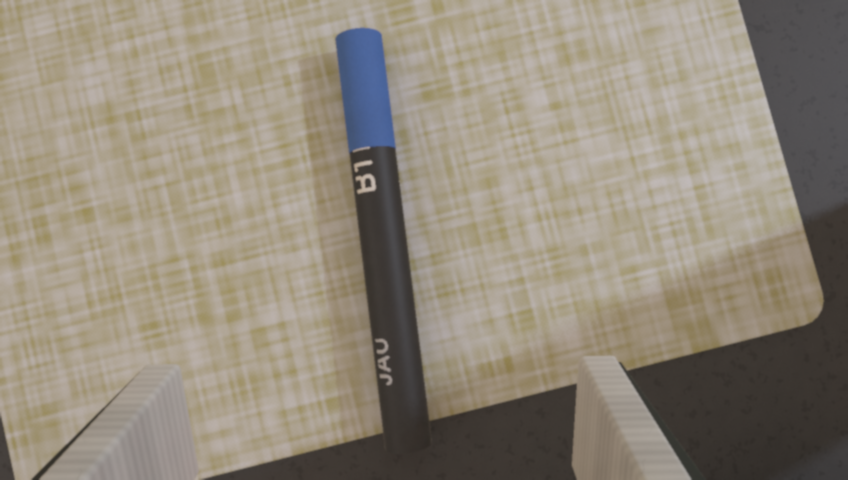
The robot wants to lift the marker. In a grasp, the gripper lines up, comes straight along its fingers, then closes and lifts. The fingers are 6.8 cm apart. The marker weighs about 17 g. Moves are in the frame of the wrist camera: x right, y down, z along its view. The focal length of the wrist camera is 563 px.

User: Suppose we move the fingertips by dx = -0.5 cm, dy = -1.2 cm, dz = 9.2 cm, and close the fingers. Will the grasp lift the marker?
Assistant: Yes

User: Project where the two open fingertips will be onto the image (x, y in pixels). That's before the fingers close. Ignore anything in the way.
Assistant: (288, 298) and (487, 294)

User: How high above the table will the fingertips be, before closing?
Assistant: 0.7 cm

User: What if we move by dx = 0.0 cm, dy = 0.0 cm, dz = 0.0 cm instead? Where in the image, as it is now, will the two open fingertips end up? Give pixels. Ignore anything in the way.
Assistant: (191, 417) and (574, 411)

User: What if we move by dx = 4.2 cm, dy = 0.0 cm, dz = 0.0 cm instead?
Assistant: (428, 419) and (814, 413)
